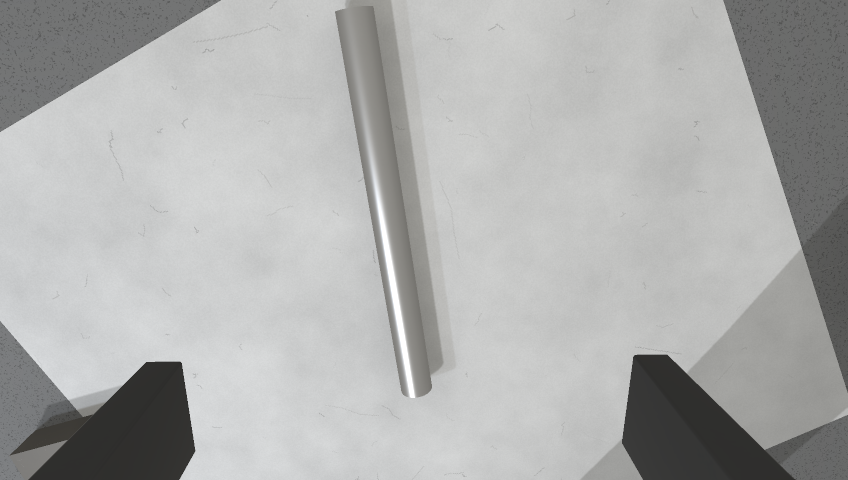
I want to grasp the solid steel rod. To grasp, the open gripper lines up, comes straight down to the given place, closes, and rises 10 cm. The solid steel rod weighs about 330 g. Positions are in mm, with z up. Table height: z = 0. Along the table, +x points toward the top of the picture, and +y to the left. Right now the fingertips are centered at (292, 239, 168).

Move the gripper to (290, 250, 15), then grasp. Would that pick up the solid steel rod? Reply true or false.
false
